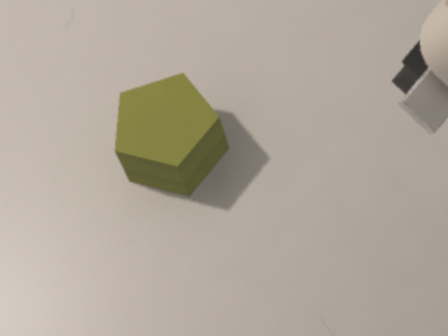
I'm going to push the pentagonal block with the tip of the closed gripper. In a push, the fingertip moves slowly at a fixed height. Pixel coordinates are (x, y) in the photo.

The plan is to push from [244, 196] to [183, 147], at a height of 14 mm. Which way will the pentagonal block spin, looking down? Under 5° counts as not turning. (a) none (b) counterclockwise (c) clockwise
a
